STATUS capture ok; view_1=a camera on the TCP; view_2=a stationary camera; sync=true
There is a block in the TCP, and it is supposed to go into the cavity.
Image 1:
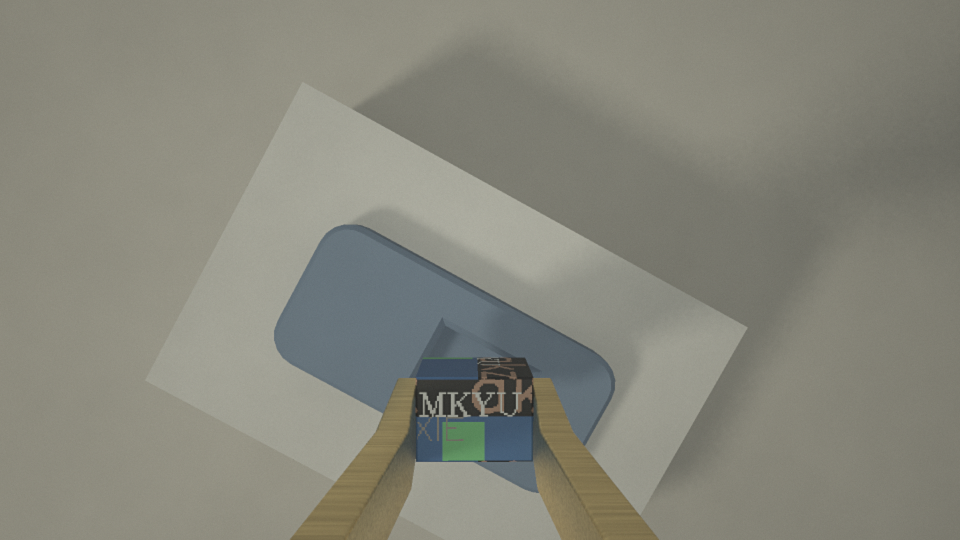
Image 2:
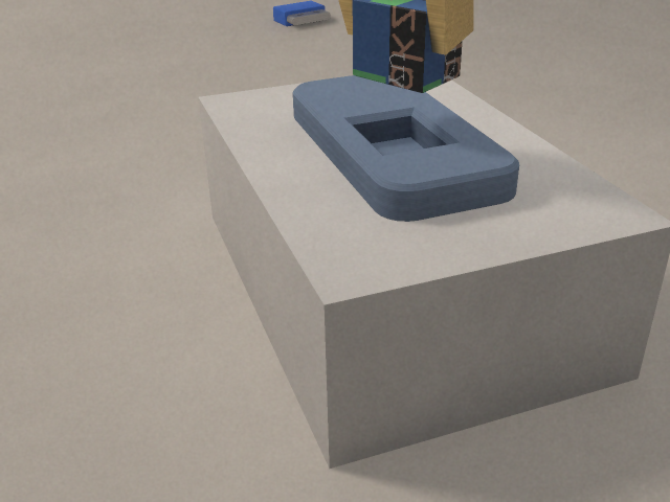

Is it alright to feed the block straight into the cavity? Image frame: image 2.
Not yet. Turn the block 28.7° clockwise, as seen from its back end. Shift the block 1 mm left. Then push it straight in.
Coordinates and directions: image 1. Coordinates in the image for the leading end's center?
[474, 393]
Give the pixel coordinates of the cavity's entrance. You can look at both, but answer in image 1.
[471, 383]
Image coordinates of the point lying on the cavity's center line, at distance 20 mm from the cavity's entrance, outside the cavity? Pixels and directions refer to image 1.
[470, 402]
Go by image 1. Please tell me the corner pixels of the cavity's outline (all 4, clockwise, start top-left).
[445, 326], [532, 374], [496, 438], [409, 392]
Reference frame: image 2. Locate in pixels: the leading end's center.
[406, 76]
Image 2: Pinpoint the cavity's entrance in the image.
[399, 129]
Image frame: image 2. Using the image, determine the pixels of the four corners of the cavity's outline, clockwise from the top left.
[352, 119], [411, 110], [451, 141], [386, 152]
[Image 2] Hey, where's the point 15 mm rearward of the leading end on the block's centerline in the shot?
[407, 25]
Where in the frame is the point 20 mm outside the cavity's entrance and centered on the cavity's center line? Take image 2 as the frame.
[401, 66]
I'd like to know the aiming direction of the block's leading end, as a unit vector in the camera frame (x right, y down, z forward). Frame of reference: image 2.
[0.02, 0.85, 0.52]
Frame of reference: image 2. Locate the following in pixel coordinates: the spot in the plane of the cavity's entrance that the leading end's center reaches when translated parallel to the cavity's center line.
[404, 129]
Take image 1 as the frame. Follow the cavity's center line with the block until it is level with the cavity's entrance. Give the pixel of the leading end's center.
[473, 378]
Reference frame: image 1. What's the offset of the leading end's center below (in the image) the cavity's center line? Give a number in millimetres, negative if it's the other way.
-1
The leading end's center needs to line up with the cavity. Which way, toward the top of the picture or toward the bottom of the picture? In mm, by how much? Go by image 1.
Down, 1 mm
